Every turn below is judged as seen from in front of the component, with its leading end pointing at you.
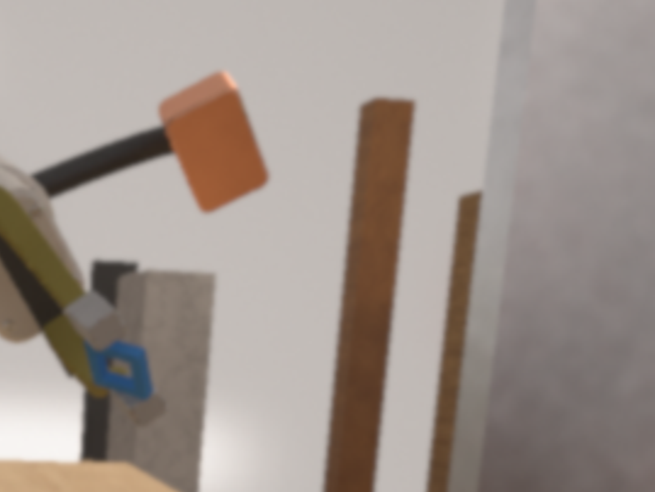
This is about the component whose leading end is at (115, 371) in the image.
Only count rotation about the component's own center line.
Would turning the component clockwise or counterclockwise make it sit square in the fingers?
Counterclockwise
